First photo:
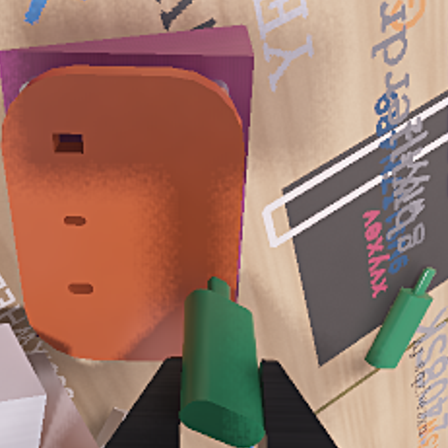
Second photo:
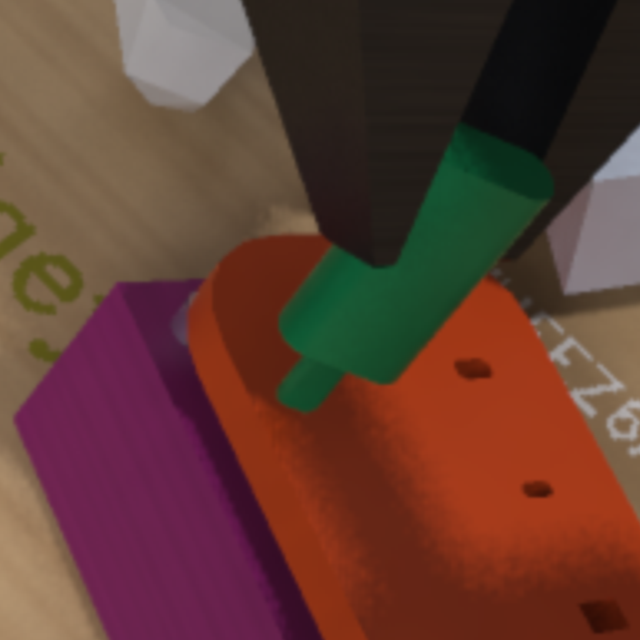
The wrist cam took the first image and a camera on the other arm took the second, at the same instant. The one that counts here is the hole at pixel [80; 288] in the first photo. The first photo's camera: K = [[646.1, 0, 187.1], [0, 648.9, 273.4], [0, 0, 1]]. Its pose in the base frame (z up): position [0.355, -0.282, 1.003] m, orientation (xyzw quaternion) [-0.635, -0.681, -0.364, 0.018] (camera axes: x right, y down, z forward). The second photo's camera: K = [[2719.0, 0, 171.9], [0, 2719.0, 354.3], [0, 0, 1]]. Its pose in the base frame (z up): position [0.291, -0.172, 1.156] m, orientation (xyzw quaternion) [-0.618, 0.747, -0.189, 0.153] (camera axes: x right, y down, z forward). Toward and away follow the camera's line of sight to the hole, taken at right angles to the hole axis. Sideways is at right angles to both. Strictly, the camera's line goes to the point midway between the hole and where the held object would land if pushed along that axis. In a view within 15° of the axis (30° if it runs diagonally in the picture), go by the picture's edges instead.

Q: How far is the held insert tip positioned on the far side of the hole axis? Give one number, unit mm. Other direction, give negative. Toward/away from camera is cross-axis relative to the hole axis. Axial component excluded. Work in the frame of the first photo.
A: -6.9
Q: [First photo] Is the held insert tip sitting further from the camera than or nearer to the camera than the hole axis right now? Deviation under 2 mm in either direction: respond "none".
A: Nearer
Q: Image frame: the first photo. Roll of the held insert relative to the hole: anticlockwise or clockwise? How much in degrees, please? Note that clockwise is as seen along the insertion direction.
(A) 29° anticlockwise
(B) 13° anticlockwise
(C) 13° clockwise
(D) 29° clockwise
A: D
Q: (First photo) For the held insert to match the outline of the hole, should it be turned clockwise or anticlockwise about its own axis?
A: Anticlockwise
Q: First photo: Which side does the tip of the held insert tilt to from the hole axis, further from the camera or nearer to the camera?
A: Nearer
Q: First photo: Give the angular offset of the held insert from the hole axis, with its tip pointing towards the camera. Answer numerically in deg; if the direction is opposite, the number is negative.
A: +2
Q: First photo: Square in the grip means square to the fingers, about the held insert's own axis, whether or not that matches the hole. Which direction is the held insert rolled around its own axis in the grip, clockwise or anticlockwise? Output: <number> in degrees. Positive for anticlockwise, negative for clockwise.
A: -29
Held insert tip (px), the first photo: (218, 282)
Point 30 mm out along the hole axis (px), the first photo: (51, 388)
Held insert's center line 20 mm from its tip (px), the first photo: (220, 349)
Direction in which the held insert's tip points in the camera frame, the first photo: [0.02, -0.57, 0.82]
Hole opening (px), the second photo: (473, 368)
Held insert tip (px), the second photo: (293, 402)
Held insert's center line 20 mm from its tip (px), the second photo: (394, 277)
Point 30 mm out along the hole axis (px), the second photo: (635, 198)
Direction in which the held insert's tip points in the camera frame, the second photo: [-0.45, 0.61, 0.65]
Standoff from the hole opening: 1.6 mm
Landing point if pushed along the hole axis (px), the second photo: (286, 411)
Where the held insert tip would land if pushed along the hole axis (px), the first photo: (218, 278)
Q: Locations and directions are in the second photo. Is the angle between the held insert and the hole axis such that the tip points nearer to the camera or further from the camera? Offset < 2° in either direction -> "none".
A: none
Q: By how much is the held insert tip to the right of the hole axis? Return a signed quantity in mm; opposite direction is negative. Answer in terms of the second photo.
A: -11.4
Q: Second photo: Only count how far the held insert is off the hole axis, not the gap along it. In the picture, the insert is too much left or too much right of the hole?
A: Too much left
